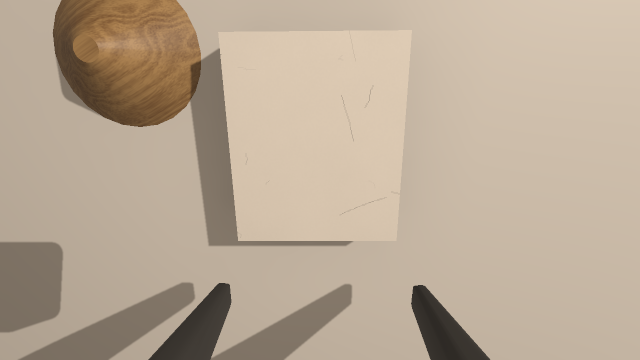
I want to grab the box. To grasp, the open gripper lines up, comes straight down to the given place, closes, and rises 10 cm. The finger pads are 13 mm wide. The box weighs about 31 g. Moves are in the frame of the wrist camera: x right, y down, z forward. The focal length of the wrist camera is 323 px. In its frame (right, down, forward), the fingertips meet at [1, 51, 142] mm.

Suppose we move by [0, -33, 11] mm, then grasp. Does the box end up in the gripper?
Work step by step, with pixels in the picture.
Open fingertips: [237, 215] and [405, 216]
Their height above the table: 7 mm
Way in: clear.
The fingers overlap it by 14 mm from their tips.
Width at the pads: 69 mm
Once gripped, the pads press on it head-on.
Weight: about 31 g
Center of mass: [316, 141], 39 mm horizontally from the middle of where it's gripped
The pads can hold that.
Answer: Yes
